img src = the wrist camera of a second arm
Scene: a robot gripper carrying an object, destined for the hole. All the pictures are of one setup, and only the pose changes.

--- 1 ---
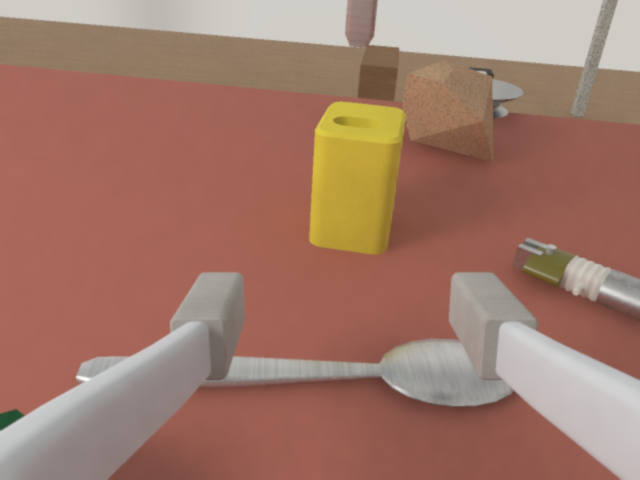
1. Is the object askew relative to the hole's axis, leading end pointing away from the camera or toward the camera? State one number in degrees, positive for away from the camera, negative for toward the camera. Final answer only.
0
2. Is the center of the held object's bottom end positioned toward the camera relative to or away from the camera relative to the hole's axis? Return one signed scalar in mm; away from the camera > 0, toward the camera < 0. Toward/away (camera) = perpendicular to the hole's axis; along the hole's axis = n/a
0.0
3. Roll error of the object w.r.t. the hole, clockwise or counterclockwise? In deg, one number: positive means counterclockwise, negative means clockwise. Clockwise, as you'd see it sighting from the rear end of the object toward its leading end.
0
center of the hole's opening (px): (356, 122)

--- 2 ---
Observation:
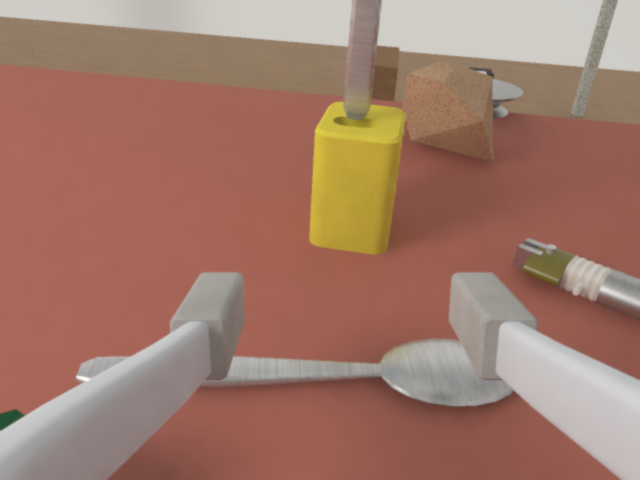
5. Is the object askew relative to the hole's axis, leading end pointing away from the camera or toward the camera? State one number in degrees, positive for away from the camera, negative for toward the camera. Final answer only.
0
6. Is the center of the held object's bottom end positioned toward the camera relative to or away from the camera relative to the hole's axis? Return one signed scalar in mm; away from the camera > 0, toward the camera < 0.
3.6
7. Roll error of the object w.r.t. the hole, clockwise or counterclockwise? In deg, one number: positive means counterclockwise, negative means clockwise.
0
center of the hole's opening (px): (356, 122)

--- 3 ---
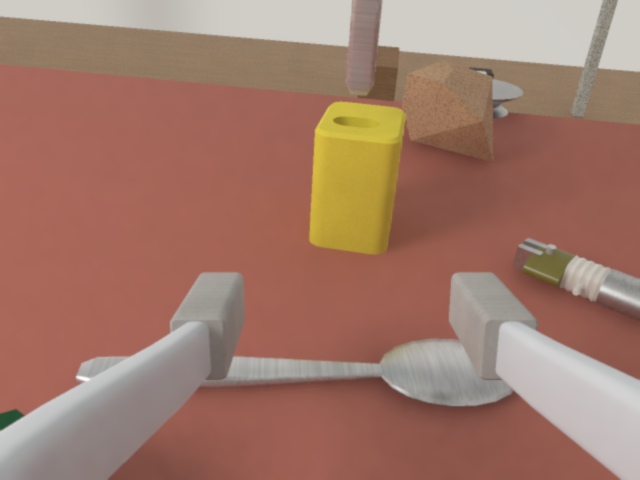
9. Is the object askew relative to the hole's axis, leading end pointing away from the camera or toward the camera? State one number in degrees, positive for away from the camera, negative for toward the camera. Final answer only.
0
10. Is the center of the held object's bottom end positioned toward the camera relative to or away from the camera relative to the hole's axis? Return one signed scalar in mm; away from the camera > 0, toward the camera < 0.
0.0
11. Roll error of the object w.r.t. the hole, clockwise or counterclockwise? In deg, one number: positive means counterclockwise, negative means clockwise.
0
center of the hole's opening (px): (356, 122)

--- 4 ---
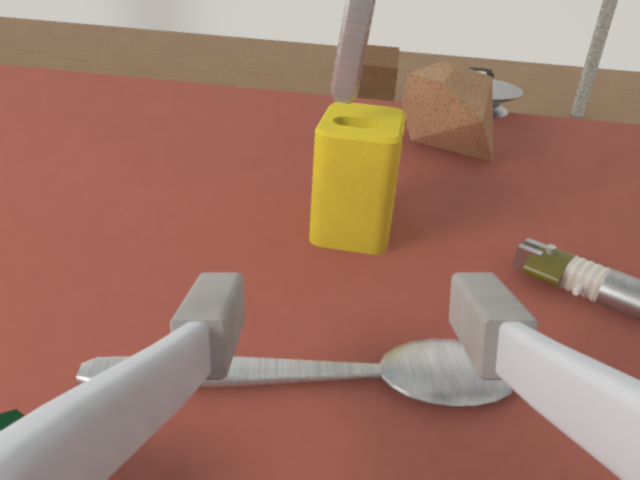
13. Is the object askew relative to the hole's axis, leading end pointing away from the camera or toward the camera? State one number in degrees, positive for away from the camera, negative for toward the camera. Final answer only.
-5
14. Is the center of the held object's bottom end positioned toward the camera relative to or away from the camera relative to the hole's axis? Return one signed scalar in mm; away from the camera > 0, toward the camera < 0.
1.1
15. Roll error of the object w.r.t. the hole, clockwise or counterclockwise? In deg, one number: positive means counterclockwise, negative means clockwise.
-1
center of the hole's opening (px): (356, 122)

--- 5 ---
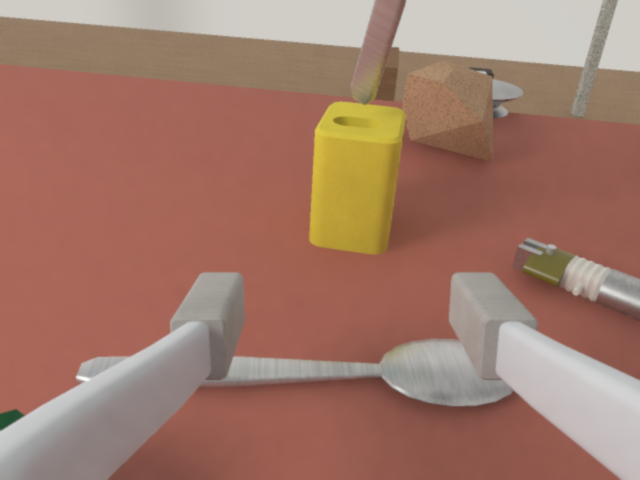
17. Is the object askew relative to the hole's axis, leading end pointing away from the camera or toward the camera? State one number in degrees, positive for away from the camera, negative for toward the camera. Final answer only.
22
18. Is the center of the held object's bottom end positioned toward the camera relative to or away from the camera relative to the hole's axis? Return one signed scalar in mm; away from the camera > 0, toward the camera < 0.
5.4
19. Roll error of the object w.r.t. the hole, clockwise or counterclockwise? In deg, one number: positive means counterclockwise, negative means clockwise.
-22
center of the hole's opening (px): (356, 122)
